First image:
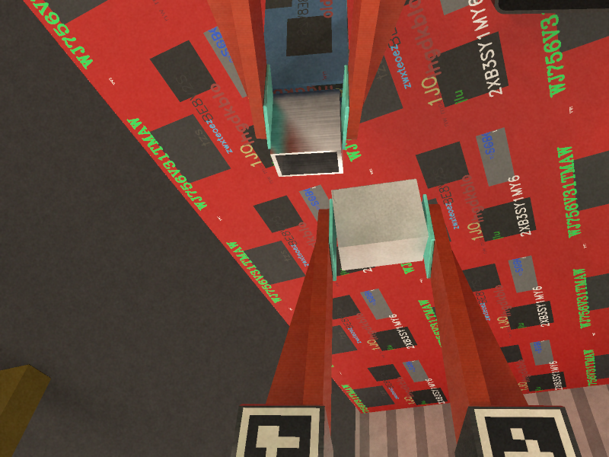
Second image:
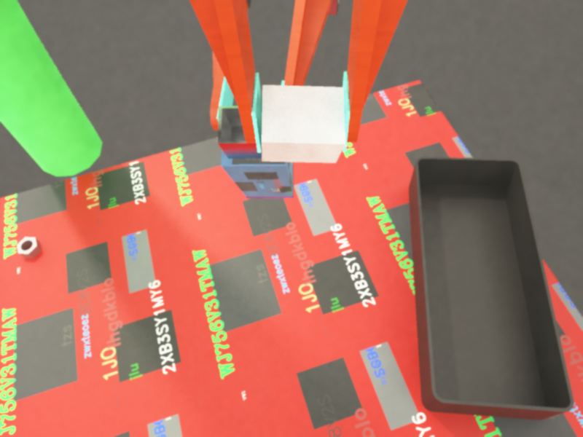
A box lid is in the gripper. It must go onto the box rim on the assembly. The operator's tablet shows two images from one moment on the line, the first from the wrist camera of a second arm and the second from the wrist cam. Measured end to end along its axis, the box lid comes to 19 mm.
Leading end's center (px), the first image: (373, 198)
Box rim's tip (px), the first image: (308, 164)
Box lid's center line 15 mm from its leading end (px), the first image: (380, 243)
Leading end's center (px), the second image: (299, 136)
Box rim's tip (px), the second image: (246, 124)
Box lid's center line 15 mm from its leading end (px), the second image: (302, 119)
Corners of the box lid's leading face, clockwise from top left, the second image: (262, 110), (334, 112), (335, 163), (262, 161)
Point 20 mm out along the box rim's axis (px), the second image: (237, 103)
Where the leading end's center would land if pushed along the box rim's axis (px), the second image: (299, 144)
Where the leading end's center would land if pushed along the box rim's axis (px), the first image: (371, 172)
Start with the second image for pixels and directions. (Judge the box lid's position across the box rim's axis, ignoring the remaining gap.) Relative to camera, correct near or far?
Far
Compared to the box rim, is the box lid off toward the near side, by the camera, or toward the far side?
Toward the near side, 12.3 mm.
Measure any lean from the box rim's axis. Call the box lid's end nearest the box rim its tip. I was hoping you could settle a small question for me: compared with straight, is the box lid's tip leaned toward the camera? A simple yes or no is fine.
Yes
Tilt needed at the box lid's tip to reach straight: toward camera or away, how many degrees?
Away, 2°
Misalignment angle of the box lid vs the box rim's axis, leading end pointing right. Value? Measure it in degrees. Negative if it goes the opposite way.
-6
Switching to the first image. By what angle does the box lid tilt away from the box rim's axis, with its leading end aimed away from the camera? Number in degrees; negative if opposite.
4
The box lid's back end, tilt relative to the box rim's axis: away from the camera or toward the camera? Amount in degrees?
Toward, 4 degrees
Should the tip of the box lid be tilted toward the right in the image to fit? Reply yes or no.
yes
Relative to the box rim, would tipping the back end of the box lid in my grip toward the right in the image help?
No
